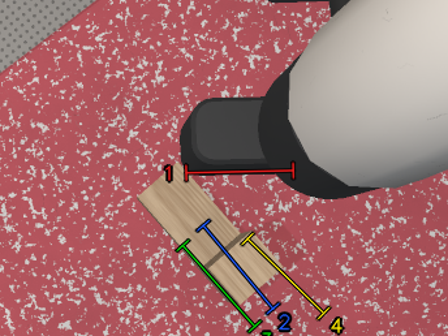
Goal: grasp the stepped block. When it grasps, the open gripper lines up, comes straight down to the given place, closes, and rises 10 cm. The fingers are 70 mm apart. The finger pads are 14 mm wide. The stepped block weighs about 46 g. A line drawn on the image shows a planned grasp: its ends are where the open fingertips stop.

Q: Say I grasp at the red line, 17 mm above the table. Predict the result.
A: The fingers miss it, and close on air.
